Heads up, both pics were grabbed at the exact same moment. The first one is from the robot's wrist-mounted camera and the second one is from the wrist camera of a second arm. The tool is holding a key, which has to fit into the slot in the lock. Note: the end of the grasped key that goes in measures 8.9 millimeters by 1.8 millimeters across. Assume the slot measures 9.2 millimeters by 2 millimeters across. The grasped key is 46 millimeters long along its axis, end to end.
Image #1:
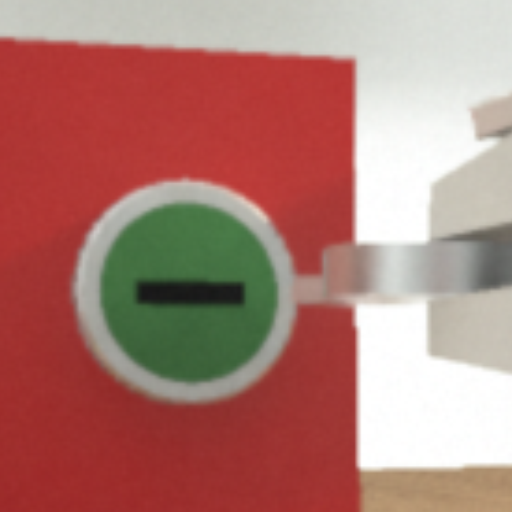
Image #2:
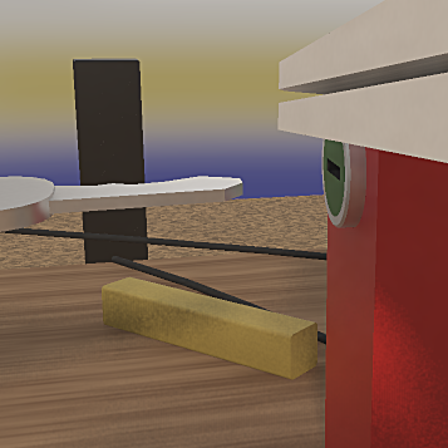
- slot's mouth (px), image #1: [190, 293]
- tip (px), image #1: [328, 293]
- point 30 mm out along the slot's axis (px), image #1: [272, 270]
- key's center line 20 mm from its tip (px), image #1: [414, 286]
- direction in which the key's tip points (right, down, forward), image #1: [-0.36, -0.12, 0.92]
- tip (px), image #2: [241, 186]
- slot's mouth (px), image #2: [333, 169]
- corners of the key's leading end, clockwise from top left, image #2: [239, 178], [242, 182], [242, 194], [240, 190]
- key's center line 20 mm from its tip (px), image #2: [99, 195]
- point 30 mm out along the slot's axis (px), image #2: [138, 174]
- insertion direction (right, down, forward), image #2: [0.98, -0.04, 0.19]
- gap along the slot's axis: 15 mm
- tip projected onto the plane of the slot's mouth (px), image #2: [345, 183]
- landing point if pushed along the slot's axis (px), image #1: [281, 303]

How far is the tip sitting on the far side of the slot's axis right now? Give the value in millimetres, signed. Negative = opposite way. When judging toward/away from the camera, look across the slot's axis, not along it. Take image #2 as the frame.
-7

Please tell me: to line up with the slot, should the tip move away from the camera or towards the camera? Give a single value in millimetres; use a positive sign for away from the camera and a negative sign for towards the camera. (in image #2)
7

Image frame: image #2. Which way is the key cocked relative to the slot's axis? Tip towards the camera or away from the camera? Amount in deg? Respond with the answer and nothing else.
1 degree away

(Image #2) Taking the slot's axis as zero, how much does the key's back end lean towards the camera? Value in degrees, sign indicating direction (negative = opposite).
1

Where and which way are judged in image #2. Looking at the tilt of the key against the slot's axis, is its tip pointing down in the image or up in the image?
up

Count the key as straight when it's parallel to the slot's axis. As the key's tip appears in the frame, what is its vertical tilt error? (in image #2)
Tip tilted up
